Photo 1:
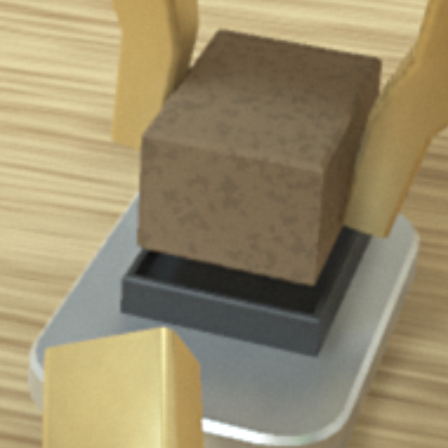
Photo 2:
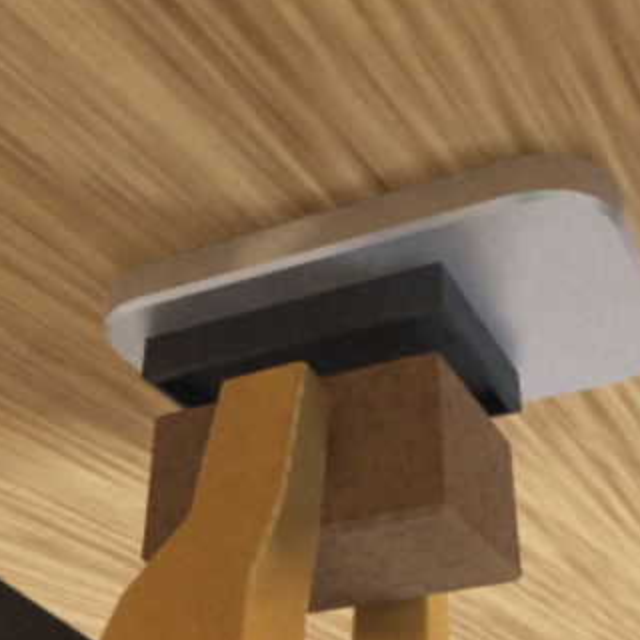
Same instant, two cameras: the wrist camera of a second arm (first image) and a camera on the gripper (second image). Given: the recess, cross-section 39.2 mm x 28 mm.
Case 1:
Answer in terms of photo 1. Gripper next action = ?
It's lined up and straight, so guide it straight in.
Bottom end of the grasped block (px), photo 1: (258, 207)
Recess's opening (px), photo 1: (257, 230)
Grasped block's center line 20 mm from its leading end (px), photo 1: (266, 93)
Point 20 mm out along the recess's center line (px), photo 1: (264, 117)
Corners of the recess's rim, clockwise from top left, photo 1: (208, 156), (372, 189), (313, 314), (132, 274)
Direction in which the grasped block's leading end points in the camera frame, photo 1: [-0.02, 0.92, 0.39]
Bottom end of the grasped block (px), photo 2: (338, 426)
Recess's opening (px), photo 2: (338, 397)
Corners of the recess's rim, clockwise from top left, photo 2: (154, 383), (437, 314), (510, 411), (262, 462)
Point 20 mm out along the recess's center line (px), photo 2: (337, 540)
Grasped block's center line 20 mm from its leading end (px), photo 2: (338, 572)
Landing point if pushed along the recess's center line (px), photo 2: (339, 397)
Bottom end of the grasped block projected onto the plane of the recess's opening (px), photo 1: (257, 230)
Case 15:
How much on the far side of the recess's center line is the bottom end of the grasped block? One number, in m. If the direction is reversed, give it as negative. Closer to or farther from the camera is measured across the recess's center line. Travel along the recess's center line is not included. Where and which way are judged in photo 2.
0.0000
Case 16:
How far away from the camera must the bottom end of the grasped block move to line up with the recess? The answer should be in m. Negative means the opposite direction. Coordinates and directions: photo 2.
0.0000
